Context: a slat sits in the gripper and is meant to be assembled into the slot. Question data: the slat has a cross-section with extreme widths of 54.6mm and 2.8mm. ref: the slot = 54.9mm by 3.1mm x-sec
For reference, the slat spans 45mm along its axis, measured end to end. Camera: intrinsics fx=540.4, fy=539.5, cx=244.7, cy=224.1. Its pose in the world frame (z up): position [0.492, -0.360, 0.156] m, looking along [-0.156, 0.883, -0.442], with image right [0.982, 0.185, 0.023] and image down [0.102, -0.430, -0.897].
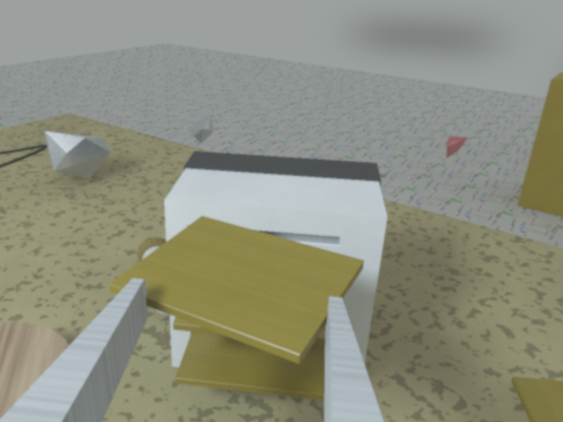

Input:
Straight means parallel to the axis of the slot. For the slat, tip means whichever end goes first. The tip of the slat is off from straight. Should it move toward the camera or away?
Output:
away
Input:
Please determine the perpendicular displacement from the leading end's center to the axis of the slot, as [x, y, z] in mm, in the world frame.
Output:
[-6.8, -0.4, -12.6]
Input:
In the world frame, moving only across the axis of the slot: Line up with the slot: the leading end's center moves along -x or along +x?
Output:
-x
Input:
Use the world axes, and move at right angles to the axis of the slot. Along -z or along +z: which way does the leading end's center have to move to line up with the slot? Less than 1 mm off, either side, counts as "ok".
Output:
-z
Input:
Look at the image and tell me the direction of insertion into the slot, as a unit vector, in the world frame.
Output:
[-0.05, 1.00, 0.00]
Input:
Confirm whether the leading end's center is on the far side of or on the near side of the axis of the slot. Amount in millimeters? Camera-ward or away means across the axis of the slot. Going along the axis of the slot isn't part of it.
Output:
13.4 mm to the near side
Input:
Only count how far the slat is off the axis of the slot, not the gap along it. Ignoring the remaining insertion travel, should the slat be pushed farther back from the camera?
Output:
Yes.
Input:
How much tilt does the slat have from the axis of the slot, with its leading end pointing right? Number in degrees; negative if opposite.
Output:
21
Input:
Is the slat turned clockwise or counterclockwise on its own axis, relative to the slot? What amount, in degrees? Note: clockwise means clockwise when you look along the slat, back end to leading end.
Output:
0°
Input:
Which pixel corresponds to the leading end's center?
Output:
(277, 239)
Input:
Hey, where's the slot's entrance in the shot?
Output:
(262, 235)
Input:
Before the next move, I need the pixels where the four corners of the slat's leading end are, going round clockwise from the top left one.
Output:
(202, 215), (364, 259), (363, 268), (202, 222)
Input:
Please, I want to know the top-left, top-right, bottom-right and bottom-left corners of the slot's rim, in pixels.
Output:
(188, 225), (340, 237), (339, 245), (188, 233)
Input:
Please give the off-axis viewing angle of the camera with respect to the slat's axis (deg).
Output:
38
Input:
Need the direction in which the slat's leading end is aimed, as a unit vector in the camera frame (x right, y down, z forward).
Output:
[0.48, -0.41, 0.77]
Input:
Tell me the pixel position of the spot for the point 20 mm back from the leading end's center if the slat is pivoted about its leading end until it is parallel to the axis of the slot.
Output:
(271, 273)
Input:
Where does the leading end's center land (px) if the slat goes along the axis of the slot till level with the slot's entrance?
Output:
(283, 204)
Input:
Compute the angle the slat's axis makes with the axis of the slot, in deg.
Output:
22
